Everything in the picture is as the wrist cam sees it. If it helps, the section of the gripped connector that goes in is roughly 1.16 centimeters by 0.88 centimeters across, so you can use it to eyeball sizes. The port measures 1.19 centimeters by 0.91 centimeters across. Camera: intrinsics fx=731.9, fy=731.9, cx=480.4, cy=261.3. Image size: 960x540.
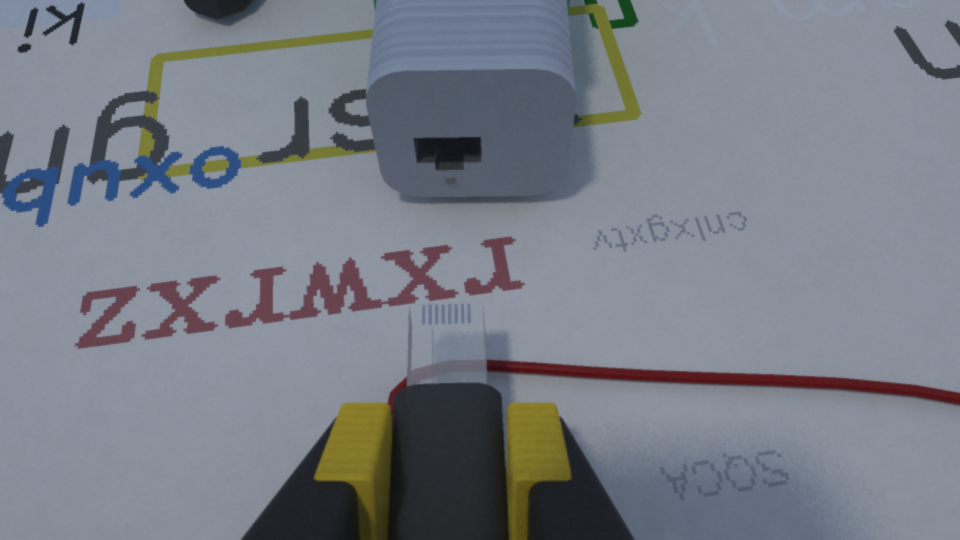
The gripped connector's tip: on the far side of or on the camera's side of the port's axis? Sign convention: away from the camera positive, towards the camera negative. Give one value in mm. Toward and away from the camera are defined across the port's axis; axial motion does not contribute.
2.2
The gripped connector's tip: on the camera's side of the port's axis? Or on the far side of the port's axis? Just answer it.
Far side
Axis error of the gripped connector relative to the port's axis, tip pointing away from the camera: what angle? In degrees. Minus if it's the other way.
4
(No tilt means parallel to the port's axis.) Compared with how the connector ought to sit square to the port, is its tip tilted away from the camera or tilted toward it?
Away from the camera
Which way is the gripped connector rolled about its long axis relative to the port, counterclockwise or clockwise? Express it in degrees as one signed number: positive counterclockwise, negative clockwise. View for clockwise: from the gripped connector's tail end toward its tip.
-1
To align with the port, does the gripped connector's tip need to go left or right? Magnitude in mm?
Left, 0.6 mm
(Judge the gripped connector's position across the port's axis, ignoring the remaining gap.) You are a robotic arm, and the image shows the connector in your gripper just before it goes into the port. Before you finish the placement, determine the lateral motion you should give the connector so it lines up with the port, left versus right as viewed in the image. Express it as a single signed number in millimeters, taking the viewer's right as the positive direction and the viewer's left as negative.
-0.6 mm
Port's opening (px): [448, 150]
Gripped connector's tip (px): [447, 312]
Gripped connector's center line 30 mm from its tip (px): [448, 501]
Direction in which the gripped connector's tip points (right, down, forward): [-0.03, -0.81, 0.59]
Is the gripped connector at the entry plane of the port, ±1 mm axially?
No
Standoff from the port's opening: 31.6 mm
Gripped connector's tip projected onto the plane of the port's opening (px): [451, 158]
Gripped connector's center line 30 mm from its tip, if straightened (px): [442, 506]
